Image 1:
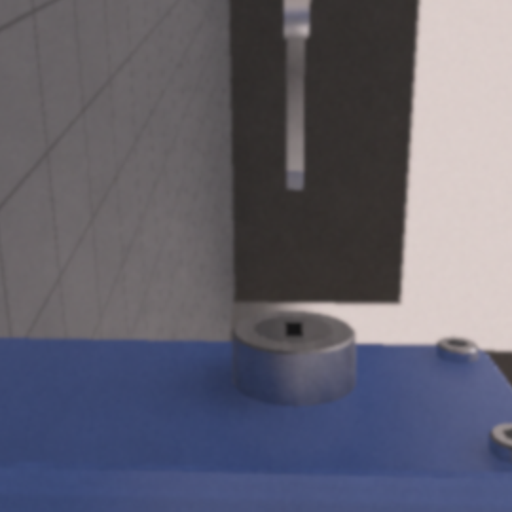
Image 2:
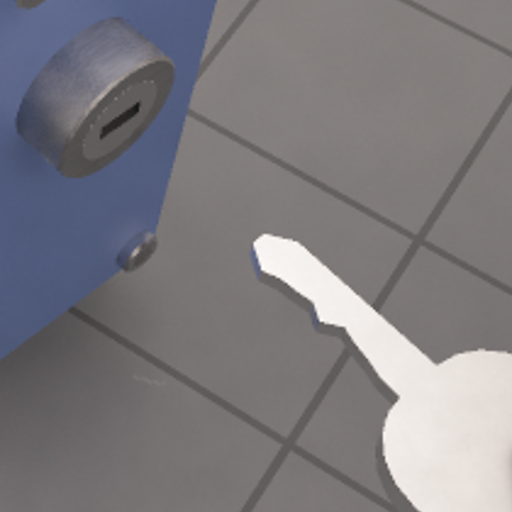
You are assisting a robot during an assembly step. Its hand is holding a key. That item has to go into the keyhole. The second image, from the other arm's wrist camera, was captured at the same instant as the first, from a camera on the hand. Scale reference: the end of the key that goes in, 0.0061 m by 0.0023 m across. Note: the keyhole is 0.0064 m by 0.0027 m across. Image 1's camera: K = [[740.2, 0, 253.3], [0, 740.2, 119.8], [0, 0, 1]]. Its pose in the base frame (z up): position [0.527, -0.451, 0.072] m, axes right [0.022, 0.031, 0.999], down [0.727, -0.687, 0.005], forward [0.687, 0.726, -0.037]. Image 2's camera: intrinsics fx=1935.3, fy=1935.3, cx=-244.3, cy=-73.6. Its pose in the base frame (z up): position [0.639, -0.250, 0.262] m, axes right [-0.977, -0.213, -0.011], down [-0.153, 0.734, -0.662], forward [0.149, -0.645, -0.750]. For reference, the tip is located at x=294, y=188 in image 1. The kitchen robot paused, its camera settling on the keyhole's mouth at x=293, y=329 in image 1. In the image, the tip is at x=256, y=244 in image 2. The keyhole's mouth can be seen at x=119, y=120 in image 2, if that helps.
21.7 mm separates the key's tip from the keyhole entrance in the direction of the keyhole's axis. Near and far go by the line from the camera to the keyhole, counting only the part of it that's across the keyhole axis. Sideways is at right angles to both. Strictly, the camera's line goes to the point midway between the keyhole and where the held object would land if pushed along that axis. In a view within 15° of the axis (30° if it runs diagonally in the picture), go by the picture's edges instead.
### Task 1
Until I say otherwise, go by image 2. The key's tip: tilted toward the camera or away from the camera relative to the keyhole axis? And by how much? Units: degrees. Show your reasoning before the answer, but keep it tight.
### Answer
If it were straight, the key would be seen about 75° from end-on
It's seen about 75° from end-on
Its rear end leans 75 - 75 = 0°
Answer: 0°
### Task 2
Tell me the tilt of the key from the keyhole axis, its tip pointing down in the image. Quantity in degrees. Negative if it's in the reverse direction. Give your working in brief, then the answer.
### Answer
Tip at x=256, y=244
30 mm back along its center line: x=471, y=438
If it were straight, that would be at x=471, y=438
The difference has a component of 0.0 px up in the image
At about 9.59 px/mm, that's 0.0 / 9.59 = 0.0 mm
Its rear end leans asin(0.0 / 30) = 0° that way
Answer: 0
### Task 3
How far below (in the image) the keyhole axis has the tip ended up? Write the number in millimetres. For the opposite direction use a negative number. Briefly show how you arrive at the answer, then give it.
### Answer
Tip at x=256, y=244, keyhole at x=119, y=120
Gap along the axis ≈ 21.7 mm
Pushed straight in, it lands at x=119, y=120
Its miss has a component of 0.1 px up in the image
Scale that way ≈ 8.45 px/mm
Offset = 0.1 / 8.45 = 0.0 mm
Answer: 0.0
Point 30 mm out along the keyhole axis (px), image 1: x=294, y=133
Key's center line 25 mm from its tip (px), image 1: x=295, y=22
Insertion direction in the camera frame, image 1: [0.00, 1.00, 0.06]
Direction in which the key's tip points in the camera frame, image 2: [-0.61, -0.59, 0.53]
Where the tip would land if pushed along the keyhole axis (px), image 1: x=294, y=329
